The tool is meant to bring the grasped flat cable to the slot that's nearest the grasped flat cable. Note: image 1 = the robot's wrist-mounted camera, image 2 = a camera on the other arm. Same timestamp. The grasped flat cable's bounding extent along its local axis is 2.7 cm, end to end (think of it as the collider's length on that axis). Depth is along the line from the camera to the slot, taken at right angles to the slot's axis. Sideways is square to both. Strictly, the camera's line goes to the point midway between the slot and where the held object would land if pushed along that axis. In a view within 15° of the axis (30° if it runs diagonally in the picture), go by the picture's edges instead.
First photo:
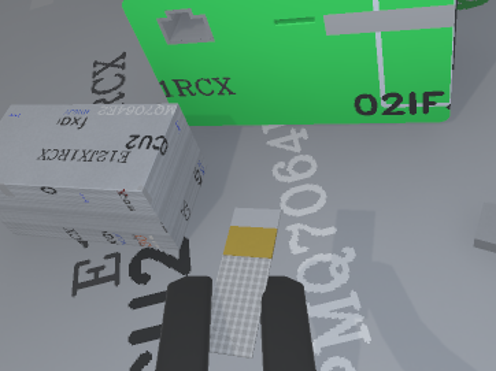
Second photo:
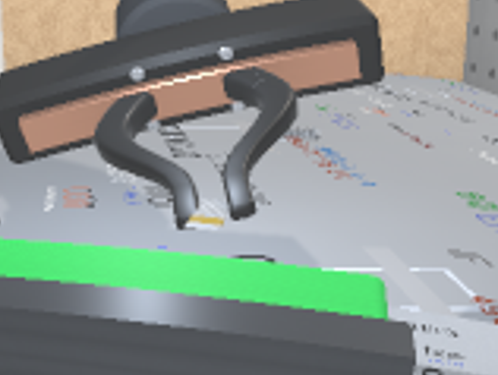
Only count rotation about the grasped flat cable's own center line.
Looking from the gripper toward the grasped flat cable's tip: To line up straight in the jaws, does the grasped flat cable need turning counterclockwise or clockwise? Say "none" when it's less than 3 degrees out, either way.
clockwise
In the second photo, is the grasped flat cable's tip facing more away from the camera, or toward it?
toward
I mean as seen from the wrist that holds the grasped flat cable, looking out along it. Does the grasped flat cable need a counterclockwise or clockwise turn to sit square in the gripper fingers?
clockwise
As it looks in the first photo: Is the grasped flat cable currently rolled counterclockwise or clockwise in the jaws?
counterclockwise
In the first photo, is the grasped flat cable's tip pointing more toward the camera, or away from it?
away
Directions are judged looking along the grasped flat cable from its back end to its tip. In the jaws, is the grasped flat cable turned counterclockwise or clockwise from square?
counterclockwise
